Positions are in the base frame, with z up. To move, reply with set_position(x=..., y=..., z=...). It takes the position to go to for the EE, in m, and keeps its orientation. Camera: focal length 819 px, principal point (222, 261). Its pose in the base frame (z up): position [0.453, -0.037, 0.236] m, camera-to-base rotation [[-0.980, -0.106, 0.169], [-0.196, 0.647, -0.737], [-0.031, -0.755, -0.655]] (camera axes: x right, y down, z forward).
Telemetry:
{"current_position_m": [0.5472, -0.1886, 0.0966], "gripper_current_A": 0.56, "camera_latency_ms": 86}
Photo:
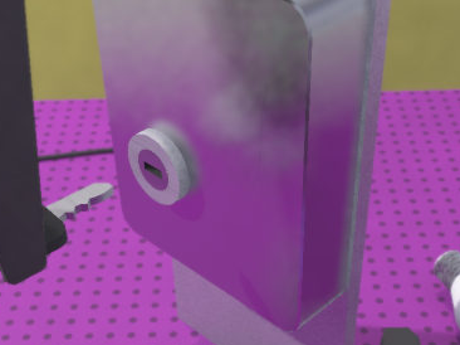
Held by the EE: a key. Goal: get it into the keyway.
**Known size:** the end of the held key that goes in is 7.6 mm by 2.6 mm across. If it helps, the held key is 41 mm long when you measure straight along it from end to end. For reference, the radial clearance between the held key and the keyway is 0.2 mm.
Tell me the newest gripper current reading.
0.56 A

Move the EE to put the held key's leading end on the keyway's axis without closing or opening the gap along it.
set_position(x=0.5479, y=-0.1890, z=0.0942)
